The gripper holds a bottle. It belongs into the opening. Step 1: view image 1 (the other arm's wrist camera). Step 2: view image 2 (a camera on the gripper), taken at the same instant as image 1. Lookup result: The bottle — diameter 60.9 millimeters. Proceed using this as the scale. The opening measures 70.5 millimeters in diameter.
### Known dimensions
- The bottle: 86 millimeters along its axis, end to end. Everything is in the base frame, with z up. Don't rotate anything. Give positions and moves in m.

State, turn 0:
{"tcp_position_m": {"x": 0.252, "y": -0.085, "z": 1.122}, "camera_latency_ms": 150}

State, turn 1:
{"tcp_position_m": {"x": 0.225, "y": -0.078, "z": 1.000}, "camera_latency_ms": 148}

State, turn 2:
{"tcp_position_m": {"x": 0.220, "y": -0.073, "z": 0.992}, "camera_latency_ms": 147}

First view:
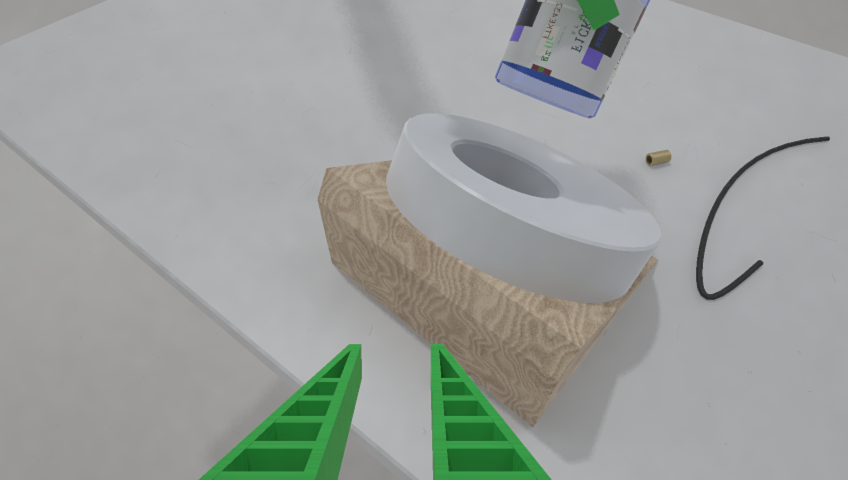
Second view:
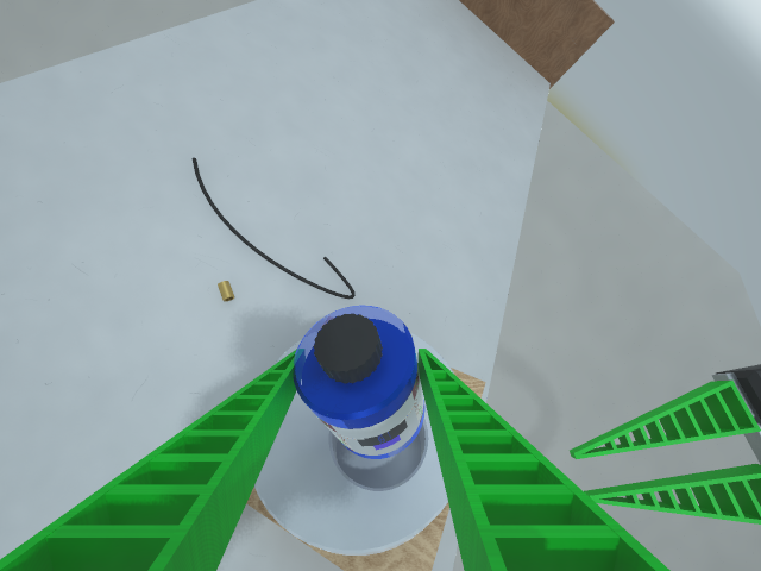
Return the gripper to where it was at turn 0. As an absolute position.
{"x": 0.252, "y": -0.085, "z": 1.122}
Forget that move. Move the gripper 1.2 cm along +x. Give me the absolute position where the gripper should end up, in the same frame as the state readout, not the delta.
{"x": 0.232, "y": -0.073, "z": 0.992}
